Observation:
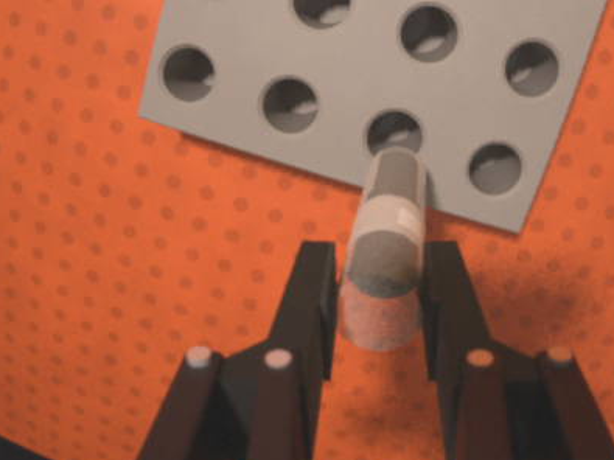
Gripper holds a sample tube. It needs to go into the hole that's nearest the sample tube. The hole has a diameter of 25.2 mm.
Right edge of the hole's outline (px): x=422, y=137
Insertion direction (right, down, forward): [0.00, -0.25, 0.97]
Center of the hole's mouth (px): x=394, y=139
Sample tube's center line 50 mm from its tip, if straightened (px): x=401, y=219
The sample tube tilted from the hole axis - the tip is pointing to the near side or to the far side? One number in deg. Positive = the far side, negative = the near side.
-2
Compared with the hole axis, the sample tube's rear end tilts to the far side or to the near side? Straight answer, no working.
Far side
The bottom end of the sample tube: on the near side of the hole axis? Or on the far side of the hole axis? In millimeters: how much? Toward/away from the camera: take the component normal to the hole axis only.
Far side, 6.0 mm
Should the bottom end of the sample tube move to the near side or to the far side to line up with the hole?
Near side
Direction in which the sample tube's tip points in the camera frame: [0.08, -0.29, 0.95]
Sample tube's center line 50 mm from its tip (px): x=389, y=226
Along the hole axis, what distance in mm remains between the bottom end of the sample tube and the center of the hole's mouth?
Hard to tell from nearly end-on: about 8 to 36 mm. A look from the side would settle it.
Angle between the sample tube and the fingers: 4 degrees
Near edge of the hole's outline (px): x=392, y=112
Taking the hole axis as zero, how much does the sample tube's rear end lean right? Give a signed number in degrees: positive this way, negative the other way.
-5
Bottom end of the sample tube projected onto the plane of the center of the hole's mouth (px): x=395, y=152
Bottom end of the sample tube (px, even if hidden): x=397, y=172
